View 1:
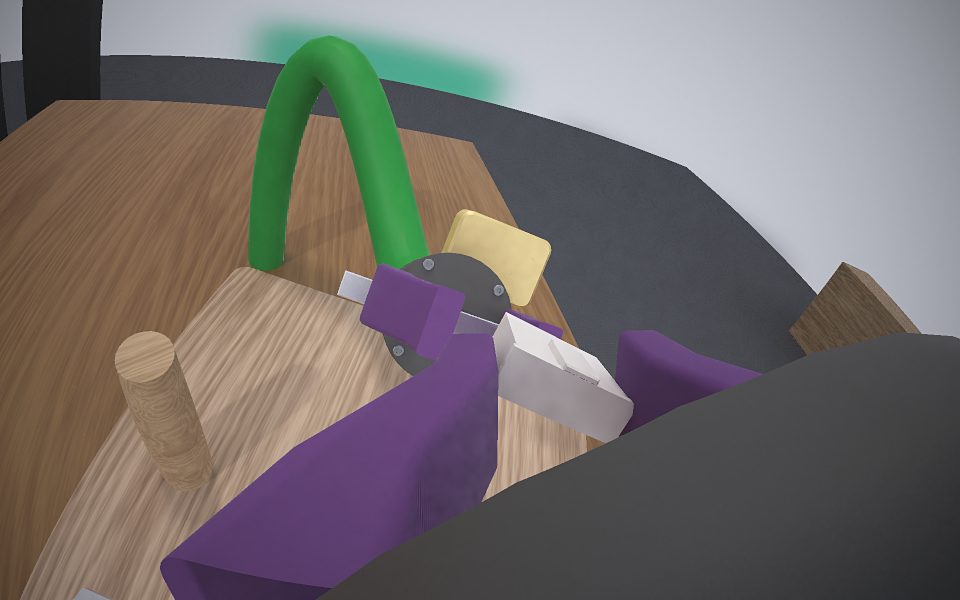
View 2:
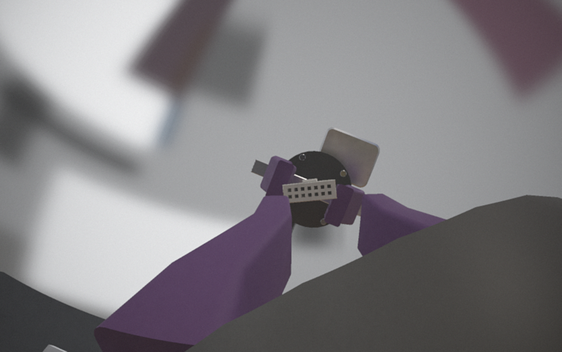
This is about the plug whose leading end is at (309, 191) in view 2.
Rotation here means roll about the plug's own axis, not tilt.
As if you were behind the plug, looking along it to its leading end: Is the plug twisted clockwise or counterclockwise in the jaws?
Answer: clockwise

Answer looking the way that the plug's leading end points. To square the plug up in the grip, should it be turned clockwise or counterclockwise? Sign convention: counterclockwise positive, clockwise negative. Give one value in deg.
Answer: 28
